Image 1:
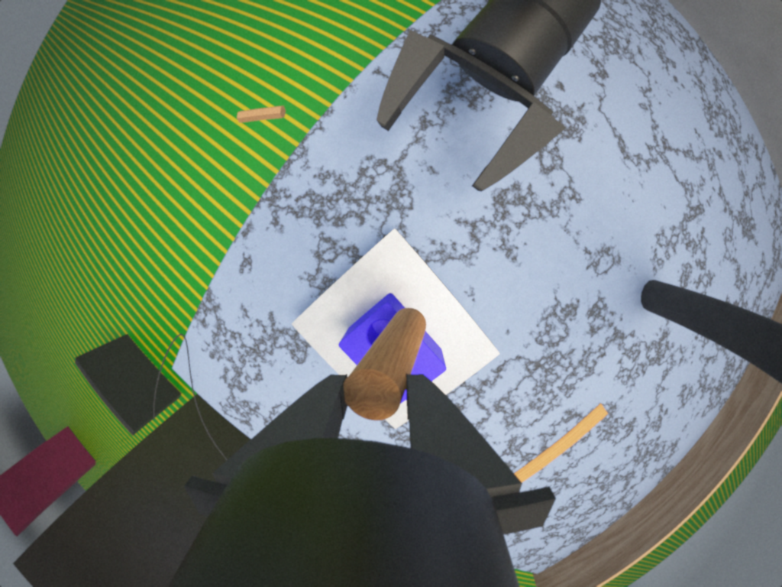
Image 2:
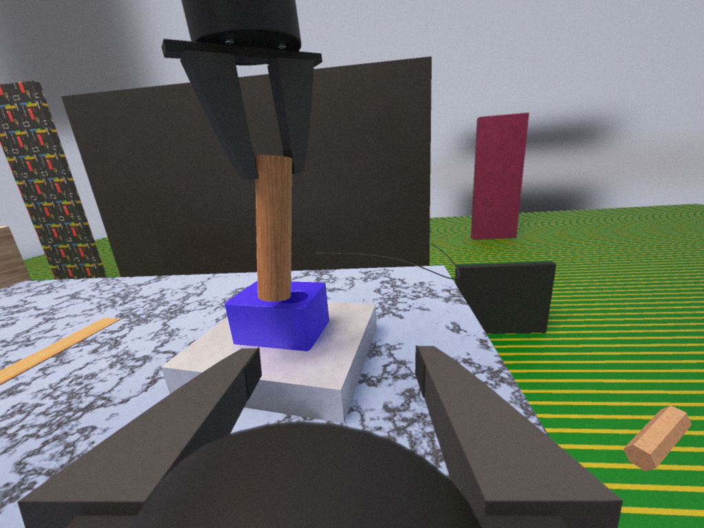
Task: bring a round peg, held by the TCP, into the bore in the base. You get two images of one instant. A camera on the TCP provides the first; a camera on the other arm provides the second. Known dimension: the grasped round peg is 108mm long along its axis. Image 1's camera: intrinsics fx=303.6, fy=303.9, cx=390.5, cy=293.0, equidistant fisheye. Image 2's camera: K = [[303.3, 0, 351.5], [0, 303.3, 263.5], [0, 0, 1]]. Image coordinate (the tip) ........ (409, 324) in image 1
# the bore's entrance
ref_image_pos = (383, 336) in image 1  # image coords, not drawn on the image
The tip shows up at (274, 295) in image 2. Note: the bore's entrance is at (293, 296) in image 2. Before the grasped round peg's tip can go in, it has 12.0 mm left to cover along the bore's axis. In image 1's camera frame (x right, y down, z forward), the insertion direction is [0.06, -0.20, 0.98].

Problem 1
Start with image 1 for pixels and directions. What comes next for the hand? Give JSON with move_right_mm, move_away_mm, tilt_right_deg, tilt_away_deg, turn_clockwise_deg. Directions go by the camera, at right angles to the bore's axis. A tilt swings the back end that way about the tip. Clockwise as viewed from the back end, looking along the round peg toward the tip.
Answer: {"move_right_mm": -18.8, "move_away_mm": 17.0, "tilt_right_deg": 8, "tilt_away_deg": -1, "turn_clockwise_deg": 0}
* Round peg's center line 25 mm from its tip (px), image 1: (403, 334)
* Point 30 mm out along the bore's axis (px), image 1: (379, 350)
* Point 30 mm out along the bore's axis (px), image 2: (288, 265)
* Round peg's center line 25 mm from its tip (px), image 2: (274, 266)
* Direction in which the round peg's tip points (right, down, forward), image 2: [-0.05, 0.97, 0.24]
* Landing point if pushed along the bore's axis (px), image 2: (276, 309)
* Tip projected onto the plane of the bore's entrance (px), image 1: (409, 319)
